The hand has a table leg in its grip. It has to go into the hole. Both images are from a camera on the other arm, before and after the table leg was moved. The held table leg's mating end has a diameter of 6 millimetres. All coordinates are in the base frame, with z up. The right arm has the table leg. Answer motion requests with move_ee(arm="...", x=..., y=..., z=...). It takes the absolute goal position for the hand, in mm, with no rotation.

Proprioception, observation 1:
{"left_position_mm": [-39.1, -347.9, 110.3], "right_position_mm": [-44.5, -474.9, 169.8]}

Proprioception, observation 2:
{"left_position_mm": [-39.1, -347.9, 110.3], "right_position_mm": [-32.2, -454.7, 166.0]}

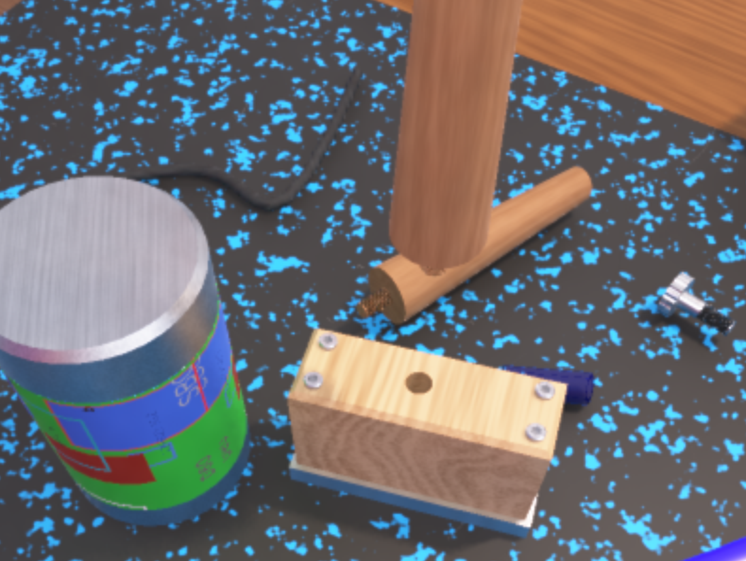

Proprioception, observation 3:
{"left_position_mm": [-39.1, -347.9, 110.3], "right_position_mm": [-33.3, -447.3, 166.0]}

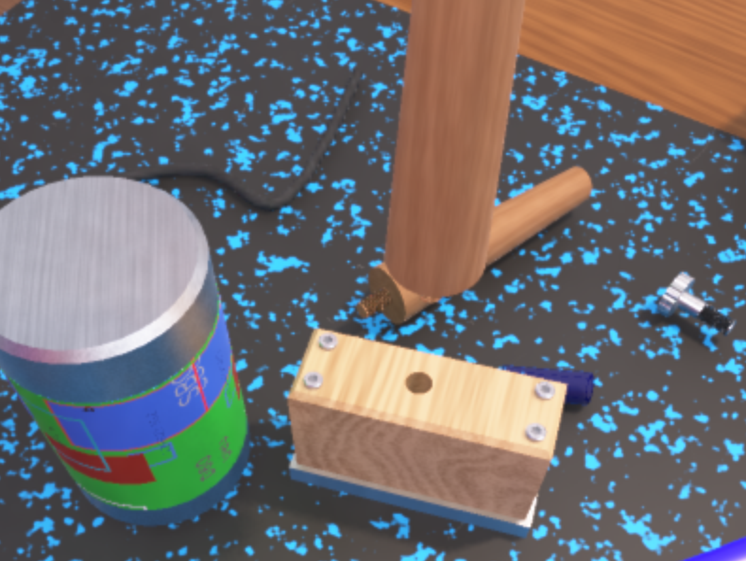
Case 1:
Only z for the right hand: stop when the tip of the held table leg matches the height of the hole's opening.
move_ee(arm="right", x=-33.3, y=-447.3, z=126.6)
